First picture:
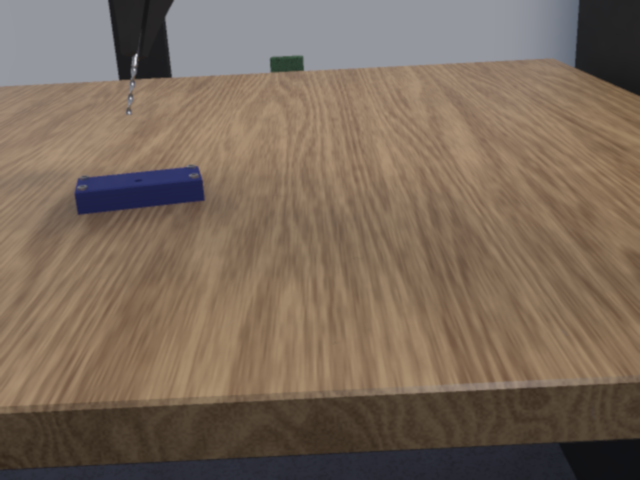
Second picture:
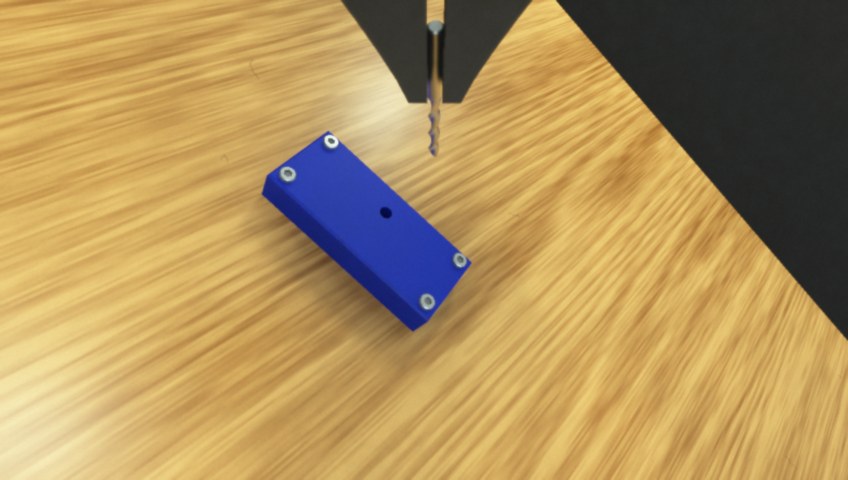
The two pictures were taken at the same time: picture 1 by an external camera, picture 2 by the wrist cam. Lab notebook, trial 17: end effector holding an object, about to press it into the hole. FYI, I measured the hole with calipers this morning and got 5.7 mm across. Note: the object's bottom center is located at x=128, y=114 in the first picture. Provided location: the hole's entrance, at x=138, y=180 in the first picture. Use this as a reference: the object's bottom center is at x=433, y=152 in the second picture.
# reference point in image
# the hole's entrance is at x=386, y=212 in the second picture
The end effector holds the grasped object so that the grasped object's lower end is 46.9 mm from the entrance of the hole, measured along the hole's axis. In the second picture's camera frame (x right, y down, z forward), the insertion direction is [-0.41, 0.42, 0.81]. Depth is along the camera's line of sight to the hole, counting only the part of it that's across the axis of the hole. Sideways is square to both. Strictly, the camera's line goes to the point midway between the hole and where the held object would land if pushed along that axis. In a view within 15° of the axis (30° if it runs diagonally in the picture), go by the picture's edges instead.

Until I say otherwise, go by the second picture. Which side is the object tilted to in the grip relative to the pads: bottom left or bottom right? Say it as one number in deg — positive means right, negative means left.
0
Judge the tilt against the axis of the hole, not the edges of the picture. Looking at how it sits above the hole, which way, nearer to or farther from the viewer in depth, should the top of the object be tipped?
Away from the viewer
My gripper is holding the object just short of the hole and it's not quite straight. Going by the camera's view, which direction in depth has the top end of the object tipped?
Toward the camera
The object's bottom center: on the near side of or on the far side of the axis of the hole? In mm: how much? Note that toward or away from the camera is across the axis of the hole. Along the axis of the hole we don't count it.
0.5 mm to the near side
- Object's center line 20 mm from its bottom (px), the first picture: x=132, y=86
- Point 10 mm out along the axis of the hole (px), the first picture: x=136, y=166
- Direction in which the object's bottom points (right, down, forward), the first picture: [-0.10, 0.99, -0.08]
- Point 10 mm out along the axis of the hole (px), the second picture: x=394, y=201
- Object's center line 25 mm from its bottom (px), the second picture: x=434, y=112
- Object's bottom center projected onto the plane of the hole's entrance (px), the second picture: x=386, y=214
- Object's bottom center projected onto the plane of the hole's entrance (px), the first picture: x=137, y=180
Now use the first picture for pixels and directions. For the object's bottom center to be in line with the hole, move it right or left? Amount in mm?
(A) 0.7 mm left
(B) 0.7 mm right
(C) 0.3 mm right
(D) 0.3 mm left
B
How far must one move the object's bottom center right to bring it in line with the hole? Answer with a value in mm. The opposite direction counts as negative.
0.7
